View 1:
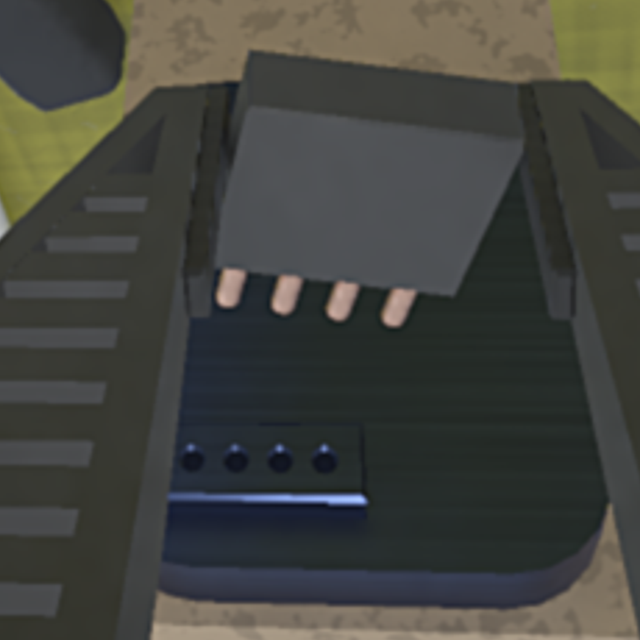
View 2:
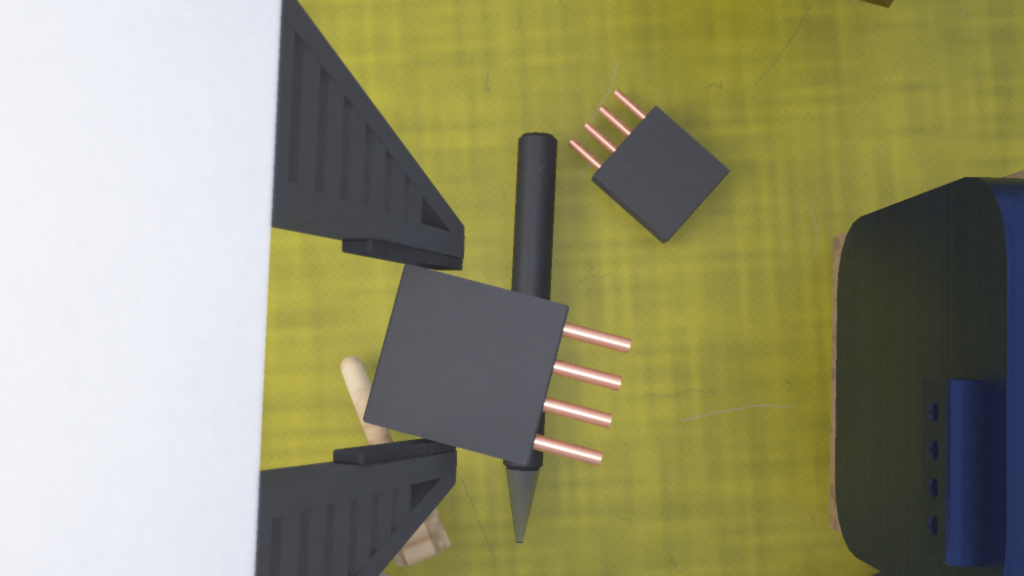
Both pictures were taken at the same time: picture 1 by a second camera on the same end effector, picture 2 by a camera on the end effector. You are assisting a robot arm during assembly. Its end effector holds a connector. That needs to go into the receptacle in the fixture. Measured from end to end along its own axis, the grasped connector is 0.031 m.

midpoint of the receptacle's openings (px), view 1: (258, 459)
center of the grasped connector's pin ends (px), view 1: (310, 306)
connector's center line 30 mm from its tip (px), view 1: (382, 103)
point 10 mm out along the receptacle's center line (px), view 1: (252, 421)
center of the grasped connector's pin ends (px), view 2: (615, 402)
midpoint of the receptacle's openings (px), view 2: (933, 468)
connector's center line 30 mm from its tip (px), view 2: (395, 344)
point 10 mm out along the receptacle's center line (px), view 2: (860, 466)
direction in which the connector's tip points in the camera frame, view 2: [0.97, 0.25, -0.05]
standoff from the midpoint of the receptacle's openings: 43.9 mm
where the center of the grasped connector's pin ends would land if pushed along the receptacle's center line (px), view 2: (947, 413)
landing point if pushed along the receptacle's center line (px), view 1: (326, 498)
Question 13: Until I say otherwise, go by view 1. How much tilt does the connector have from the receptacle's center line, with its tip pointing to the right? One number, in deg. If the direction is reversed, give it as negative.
-13
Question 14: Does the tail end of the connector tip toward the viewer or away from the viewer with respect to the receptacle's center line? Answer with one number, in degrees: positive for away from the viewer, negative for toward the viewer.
1
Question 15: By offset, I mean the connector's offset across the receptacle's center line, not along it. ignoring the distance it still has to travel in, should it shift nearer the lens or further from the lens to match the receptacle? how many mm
further from the lens, 5.2 mm
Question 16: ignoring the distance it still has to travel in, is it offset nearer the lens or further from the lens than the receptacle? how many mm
nearer the lens, 5.2 mm
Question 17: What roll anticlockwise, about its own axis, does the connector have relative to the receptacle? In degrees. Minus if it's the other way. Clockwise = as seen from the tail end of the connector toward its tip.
0
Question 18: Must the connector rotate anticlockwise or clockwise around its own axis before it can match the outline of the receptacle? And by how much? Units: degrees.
0°
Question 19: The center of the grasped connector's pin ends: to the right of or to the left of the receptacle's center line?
right
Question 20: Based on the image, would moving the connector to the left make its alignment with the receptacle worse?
No
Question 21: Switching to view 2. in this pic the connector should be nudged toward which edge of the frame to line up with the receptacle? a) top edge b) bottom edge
b
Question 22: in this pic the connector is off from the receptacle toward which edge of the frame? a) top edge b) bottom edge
a
